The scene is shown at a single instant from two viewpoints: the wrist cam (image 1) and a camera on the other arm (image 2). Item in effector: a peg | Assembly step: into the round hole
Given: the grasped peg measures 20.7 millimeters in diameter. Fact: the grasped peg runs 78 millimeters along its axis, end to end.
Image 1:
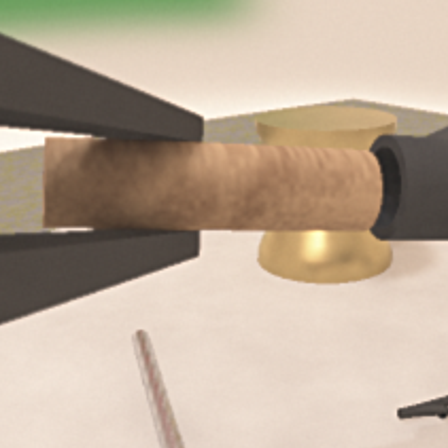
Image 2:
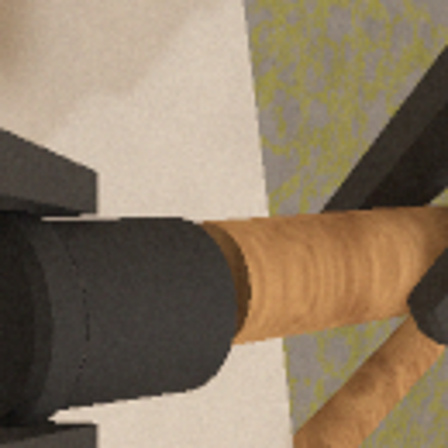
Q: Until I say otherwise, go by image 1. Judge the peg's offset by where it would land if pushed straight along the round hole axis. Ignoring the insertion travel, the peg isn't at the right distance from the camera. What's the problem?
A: It's too close to the camera.
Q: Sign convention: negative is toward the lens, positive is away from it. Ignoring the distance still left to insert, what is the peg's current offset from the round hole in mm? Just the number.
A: -2
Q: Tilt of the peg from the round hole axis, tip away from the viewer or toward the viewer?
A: Away
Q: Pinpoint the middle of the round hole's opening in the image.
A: [382, 187]
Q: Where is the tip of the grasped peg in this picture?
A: [363, 190]
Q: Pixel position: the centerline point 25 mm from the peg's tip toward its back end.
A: [269, 188]
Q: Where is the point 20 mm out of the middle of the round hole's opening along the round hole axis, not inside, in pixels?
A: [310, 184]
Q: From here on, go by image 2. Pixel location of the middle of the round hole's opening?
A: [174, 304]
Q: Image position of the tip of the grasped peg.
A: [205, 285]
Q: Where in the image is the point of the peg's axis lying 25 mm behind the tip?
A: [309, 272]
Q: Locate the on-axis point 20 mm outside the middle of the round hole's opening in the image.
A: [262, 297]
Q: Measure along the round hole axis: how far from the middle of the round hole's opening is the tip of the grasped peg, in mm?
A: 7 mm
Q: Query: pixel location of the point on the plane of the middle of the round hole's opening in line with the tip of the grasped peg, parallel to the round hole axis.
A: [175, 287]
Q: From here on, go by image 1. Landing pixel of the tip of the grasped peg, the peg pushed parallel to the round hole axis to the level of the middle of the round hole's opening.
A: [386, 191]
